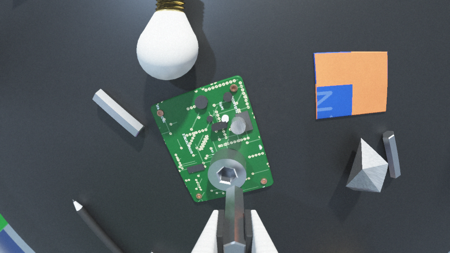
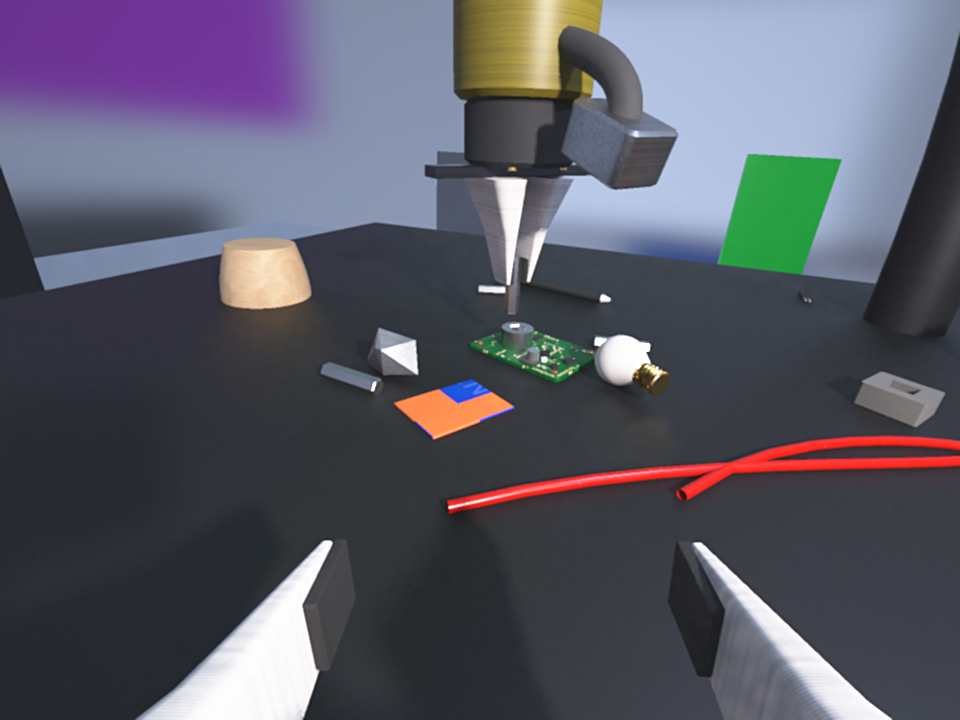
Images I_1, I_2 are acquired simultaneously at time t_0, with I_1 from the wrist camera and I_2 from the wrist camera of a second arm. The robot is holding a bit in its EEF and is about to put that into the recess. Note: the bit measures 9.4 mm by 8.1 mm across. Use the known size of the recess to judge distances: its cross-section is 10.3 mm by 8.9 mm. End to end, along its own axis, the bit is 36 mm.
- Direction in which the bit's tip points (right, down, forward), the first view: [0.04, -0.34, 0.94]
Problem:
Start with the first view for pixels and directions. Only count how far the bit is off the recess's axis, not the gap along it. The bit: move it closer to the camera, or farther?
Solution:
Closer
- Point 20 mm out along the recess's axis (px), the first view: (224, 199)
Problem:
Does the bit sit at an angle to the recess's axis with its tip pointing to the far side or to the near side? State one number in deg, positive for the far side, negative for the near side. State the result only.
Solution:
1
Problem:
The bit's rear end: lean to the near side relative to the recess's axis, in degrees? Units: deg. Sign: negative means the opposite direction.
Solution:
1
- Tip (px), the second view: (511, 311)
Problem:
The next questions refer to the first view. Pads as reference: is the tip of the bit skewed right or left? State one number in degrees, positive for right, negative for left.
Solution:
0
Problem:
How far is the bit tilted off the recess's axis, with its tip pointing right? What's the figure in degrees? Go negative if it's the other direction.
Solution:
-2
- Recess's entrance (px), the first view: (226, 175)
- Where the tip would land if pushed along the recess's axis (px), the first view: (235, 180)
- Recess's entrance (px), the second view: (517, 327)
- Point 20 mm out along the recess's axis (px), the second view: (520, 298)
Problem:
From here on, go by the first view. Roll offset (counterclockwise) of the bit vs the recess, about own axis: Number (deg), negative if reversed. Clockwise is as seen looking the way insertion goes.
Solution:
-17
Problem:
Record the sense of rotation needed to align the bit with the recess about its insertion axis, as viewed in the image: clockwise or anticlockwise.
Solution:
anticlockwise
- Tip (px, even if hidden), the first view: (234, 192)
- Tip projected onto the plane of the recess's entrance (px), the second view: (509, 327)
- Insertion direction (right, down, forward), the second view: [-0.06, 0.91, 0.41]
